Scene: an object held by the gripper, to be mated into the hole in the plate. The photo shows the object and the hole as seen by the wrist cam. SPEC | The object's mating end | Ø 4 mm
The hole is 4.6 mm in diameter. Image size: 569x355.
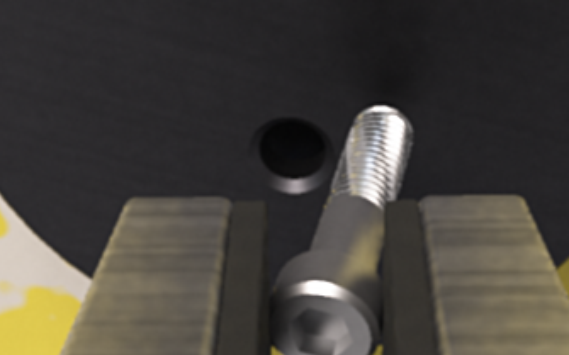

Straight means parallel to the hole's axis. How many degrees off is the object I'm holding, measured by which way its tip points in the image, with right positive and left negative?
6°
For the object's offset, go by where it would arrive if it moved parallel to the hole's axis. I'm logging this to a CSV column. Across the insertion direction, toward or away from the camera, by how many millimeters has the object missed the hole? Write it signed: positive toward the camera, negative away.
4.7
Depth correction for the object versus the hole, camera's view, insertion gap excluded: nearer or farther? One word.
farther
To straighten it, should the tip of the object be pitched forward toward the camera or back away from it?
The tip should be pitched back away from the camera.
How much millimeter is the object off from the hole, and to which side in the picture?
5.7 mm to the right
